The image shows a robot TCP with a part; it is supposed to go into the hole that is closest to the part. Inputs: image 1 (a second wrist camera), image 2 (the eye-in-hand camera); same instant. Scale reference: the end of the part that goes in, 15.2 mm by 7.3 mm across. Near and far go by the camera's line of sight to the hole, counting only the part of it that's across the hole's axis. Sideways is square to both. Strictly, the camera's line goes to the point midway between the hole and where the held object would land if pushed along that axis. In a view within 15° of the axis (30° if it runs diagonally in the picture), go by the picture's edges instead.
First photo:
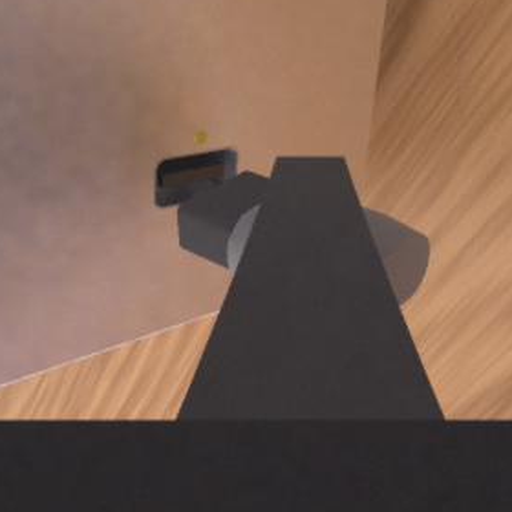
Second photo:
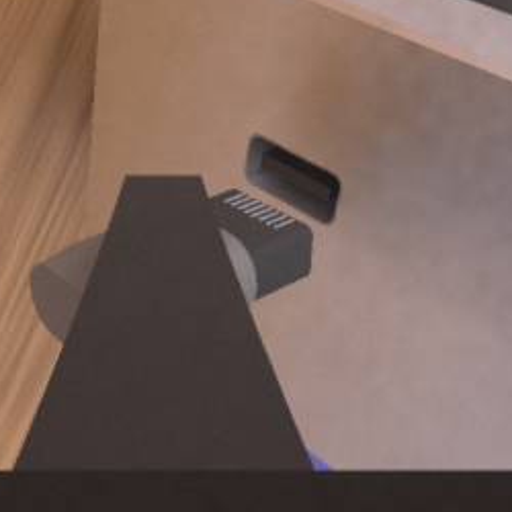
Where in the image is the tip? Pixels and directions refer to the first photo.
(215, 207)
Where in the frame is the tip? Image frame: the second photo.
(270, 230)
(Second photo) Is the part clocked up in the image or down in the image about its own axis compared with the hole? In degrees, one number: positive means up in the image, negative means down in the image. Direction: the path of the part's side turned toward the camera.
9.2
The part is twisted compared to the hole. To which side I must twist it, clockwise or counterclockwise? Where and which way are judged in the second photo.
Clockwise
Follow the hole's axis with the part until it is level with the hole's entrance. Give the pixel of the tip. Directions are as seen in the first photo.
(166, 182)
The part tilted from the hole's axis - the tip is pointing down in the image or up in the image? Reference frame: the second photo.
down
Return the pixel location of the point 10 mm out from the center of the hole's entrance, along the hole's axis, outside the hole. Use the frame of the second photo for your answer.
(246, 203)
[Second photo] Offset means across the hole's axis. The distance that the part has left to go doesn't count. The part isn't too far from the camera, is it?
No, it isn't.
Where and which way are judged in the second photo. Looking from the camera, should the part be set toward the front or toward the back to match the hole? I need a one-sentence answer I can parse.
It should be set toward the back.
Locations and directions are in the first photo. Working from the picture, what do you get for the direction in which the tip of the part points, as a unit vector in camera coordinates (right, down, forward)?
[-0.78, -0.25, 0.57]
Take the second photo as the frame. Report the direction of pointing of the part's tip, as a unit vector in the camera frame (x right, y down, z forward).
[0.78, -0.26, 0.56]
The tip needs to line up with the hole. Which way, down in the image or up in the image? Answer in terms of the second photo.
up
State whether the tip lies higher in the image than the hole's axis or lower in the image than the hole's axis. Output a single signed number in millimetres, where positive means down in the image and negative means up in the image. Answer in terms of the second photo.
4.7
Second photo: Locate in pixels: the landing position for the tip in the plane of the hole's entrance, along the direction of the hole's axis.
(324, 198)
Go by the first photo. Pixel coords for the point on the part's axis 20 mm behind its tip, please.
(323, 251)
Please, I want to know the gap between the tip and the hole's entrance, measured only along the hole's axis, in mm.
12.3
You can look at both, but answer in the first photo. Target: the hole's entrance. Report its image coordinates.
(197, 177)
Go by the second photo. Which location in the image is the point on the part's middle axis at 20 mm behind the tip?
(148, 281)
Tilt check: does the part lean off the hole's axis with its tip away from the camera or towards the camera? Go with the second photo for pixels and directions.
towards
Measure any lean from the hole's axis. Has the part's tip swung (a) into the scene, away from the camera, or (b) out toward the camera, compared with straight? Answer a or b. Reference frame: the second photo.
b
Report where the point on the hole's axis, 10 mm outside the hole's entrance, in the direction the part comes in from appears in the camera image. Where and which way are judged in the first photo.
(236, 196)
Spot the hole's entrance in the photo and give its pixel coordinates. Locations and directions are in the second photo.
(291, 178)
